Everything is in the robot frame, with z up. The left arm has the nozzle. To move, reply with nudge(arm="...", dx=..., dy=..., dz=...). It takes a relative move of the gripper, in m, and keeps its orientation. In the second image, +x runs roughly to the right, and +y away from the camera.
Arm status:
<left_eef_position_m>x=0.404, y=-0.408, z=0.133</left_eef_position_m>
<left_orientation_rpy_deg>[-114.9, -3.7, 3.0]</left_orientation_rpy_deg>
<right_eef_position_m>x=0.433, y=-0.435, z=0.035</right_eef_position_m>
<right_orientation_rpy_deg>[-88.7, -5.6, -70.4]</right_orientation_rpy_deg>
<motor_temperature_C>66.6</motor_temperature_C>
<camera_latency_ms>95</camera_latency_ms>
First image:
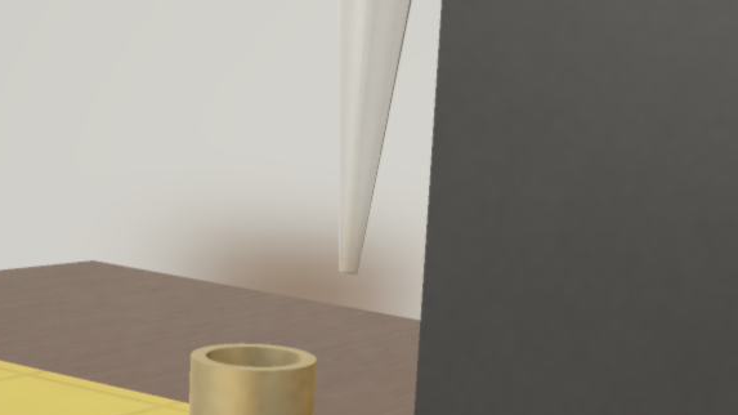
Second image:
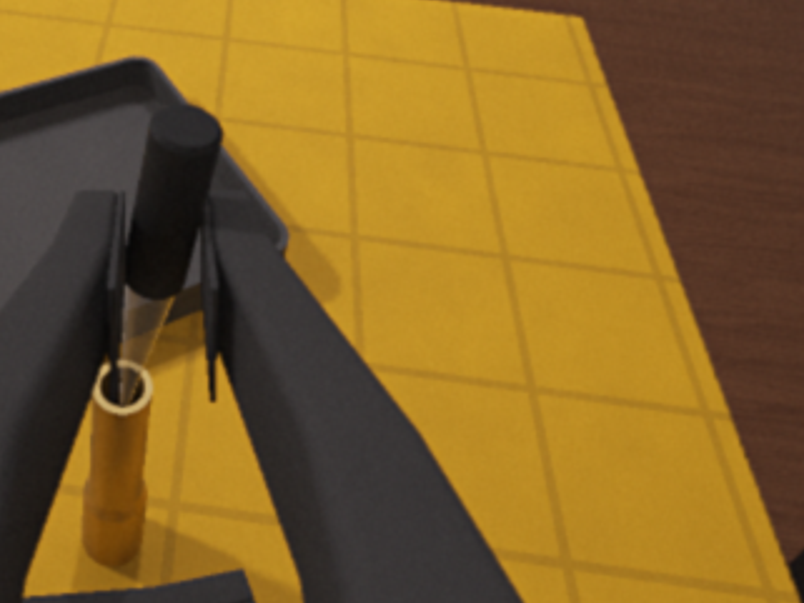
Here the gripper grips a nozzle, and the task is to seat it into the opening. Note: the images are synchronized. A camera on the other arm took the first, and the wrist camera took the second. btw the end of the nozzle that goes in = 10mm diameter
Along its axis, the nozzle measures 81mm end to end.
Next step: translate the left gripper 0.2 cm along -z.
nudge(arm="left", dx=0.000, dy=0.000, dz=-0.002)
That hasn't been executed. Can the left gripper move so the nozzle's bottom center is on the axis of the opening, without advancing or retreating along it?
nudge(arm="left", dx=-0.001, dy=0.011, dz=0.000)
